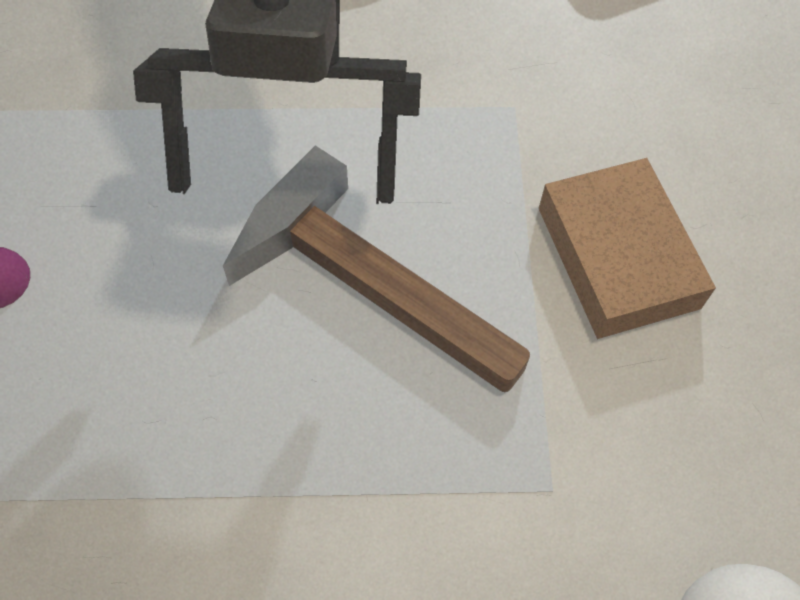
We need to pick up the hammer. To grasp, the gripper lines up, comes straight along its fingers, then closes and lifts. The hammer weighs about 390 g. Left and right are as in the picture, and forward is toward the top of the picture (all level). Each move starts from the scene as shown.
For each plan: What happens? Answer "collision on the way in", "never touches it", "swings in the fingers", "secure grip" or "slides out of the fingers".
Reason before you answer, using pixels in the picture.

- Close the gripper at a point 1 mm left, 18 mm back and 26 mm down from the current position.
Open fingertips: [192, 244] and [375, 254]
Their height above the table: 38 mm
Way in: clear.
Between the pads: nothing. They close 12 mm short of it.
Answer: never touches it

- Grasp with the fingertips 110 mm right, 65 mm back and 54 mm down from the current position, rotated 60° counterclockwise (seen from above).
Open fingertips: [437, 422] and [529, 283]
Their height above the table: 11 mm
Way in: clear.
The fingers overlap it by 14 mm from their tips.
Width at the pads: 23 mm
Once gripped, the pads press on it about 5° from head-on.
Weight: about 390 g
Center of mass: [301, 217]
That's more twist than the pads can resist.
Answer: swings in the fingers
